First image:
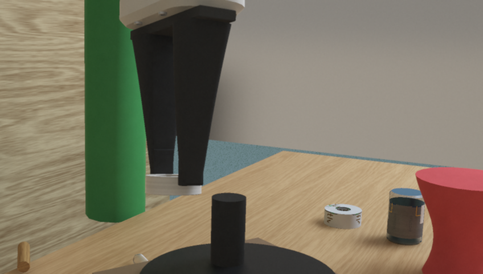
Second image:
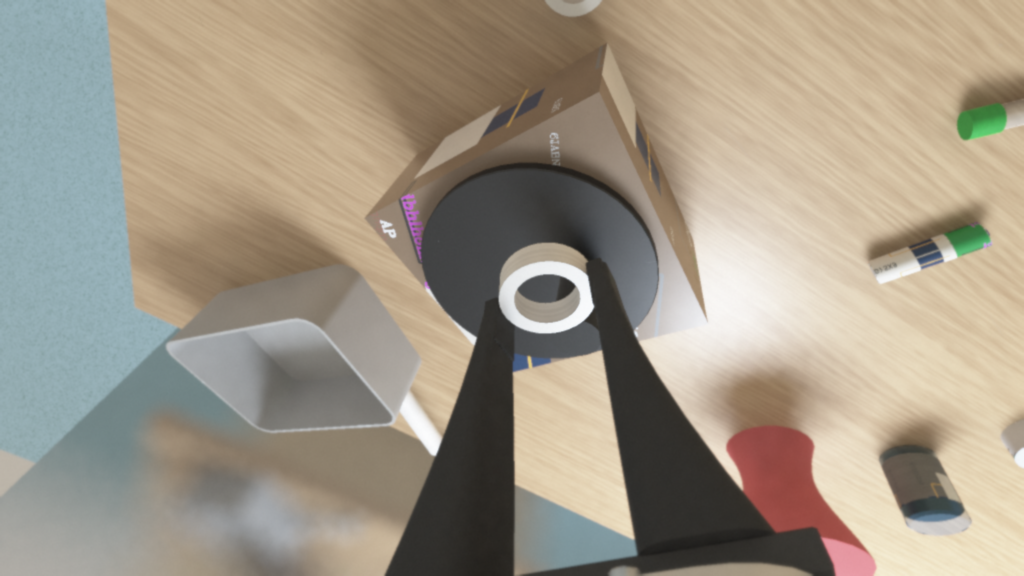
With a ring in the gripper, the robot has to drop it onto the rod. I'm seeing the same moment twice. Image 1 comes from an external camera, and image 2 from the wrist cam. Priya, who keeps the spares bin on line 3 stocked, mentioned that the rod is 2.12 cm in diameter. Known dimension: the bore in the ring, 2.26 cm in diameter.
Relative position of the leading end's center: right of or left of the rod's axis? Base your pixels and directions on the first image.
Left
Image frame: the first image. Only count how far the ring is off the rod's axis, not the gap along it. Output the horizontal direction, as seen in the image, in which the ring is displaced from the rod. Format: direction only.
left
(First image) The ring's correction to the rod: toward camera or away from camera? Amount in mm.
Away from camera, 13.5 mm.
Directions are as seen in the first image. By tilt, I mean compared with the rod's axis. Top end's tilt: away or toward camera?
away
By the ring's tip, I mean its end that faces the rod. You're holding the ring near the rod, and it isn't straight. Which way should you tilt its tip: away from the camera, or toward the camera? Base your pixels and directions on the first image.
away
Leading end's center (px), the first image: [173, 193]
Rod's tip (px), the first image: [229, 197]
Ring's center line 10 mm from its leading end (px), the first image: [173, 176]
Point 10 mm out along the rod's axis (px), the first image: [229, 181]
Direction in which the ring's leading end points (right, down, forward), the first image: [-0.02, 1.00, -0.01]
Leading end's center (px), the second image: [545, 279]
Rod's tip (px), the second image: [575, 338]
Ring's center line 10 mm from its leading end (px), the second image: [547, 298]
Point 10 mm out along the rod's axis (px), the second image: [572, 356]
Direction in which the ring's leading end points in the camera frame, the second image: [0.01, -0.66, 0.76]
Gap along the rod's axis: 5.4 mm
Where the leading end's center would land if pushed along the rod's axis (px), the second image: [547, 270]
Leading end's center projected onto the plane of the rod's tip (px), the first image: [173, 202]
